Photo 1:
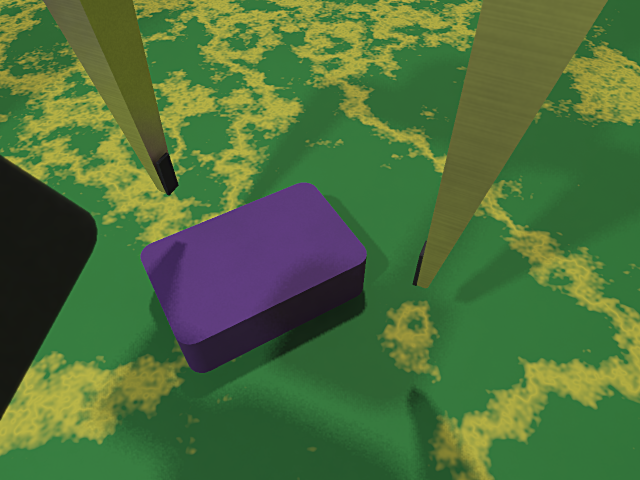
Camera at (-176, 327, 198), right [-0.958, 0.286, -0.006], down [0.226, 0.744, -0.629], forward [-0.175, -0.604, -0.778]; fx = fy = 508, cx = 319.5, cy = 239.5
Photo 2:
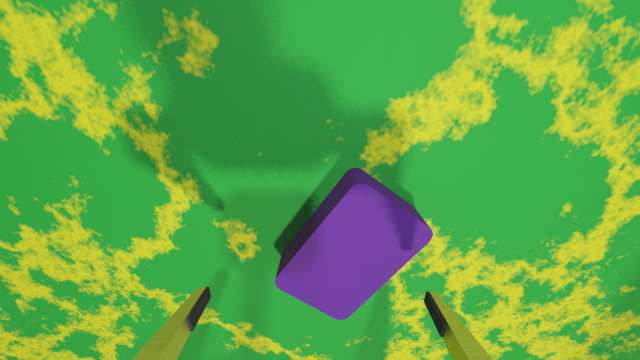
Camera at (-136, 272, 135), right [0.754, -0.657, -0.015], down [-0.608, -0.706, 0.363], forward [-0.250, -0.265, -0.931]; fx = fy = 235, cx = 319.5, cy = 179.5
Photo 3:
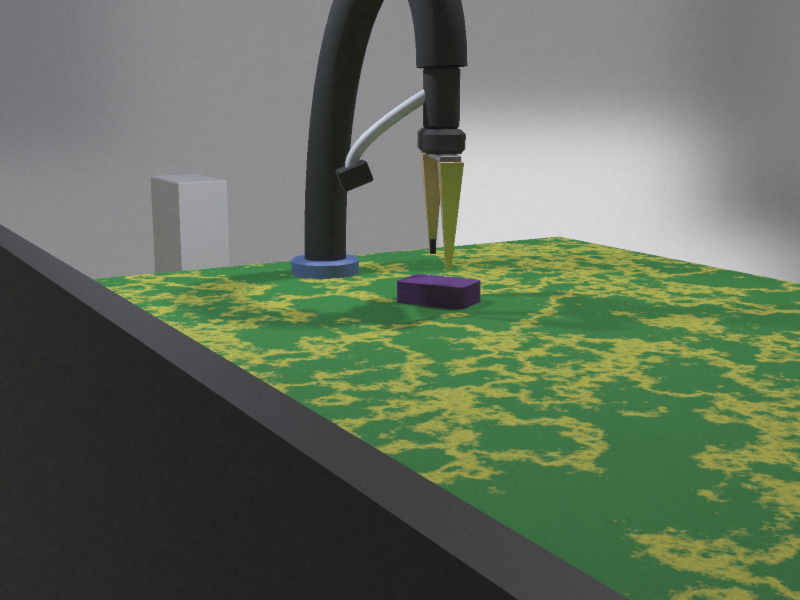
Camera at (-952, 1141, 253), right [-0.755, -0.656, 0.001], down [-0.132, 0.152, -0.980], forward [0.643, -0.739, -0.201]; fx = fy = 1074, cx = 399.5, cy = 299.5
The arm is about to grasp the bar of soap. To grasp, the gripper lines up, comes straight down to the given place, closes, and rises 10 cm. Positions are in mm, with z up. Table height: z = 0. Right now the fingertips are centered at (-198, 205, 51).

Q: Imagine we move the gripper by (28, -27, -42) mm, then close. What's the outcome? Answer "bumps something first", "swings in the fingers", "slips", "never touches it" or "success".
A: bumps something first
